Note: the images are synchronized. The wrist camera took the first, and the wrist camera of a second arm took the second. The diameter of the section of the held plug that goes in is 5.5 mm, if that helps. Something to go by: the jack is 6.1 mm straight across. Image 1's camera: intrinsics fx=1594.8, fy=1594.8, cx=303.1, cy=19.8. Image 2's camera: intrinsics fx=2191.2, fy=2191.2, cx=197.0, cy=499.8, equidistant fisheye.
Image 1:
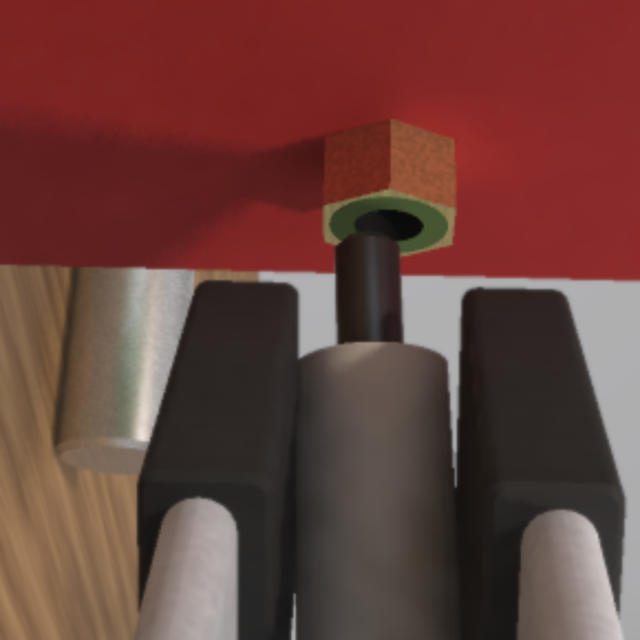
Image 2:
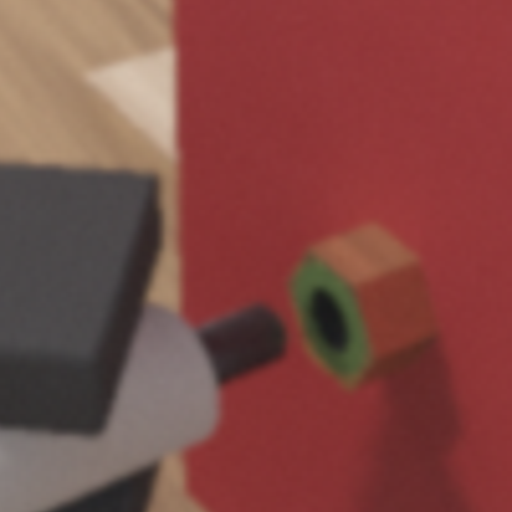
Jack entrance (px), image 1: (388, 225)
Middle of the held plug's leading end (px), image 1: (366, 240)
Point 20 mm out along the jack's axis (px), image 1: (385, 448)
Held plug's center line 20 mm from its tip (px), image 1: (374, 479)
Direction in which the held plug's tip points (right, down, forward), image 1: [-0.01, -0.86, 0.51]
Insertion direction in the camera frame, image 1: [0.04, -0.82, 0.58]
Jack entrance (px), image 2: (329, 320)
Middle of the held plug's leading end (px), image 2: (274, 329)
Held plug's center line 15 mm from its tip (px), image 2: (134, 388)
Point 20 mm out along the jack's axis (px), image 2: (130, 400)
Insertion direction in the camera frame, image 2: [0.84, -0.36, 0.39]
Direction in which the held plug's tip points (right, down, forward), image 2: [0.80, -0.37, 0.48]
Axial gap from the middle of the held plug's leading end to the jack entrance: 3 mm
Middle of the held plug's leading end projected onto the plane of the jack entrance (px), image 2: (305, 316)
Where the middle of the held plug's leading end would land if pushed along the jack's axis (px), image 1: (367, 205)

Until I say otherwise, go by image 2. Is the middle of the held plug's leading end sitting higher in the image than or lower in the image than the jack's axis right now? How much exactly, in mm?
1 mm higher

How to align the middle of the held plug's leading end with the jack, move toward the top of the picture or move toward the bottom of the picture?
Down

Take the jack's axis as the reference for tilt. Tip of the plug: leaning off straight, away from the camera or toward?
Away

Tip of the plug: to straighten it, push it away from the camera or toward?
Toward

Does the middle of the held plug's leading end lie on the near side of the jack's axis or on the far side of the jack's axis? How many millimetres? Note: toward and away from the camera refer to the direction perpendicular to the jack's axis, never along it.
4 mm to the far side
